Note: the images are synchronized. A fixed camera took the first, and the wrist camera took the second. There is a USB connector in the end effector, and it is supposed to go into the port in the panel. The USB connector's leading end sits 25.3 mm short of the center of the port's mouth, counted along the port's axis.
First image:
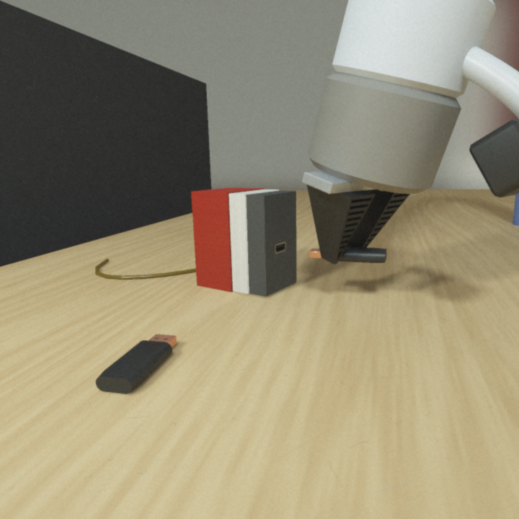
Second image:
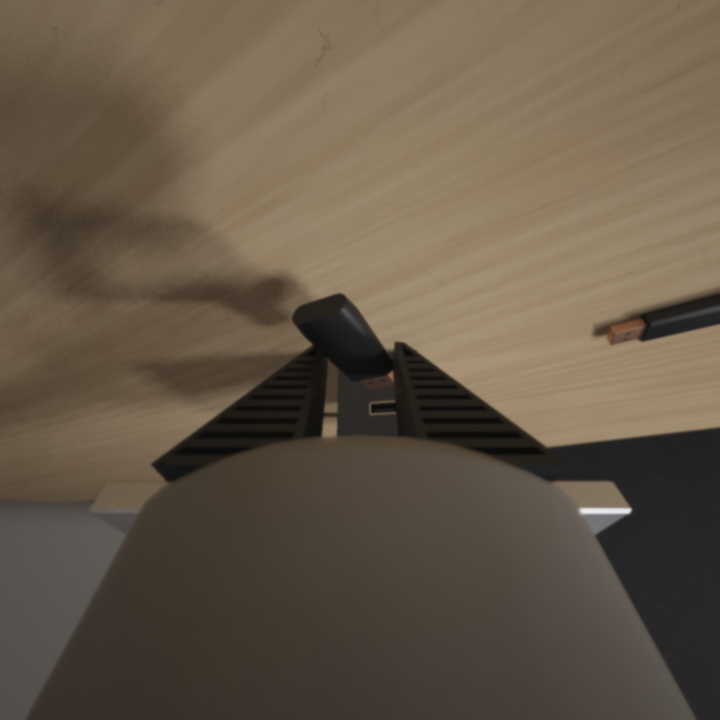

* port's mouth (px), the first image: (280,247)
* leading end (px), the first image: (310,252)
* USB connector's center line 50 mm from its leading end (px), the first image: (385,255)
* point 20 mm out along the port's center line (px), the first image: (304,250)
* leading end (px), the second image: (381,382)
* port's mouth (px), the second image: (383,407)
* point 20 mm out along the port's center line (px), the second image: (380,390)
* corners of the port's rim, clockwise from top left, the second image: (370,403), (396,402), (397,411), (371,413)
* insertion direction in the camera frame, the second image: [0.14, 0.51, 0.85]
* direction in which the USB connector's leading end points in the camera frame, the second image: [0.41, 0.46, 0.79]
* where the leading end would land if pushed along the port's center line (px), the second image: (385,405)
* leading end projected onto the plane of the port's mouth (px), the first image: (279,249)
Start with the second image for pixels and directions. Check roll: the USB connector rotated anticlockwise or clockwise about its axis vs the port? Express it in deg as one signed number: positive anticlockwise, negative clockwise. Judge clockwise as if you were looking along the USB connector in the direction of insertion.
-1
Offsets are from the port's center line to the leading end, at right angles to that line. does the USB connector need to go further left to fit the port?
yes
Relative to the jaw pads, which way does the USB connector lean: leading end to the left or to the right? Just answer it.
right
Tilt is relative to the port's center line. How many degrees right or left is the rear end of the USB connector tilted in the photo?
16° left.
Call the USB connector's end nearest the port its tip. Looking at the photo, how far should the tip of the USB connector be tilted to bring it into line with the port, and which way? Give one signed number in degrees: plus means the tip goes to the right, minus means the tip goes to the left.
-16°
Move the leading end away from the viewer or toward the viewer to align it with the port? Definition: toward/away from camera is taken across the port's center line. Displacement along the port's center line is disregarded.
toward
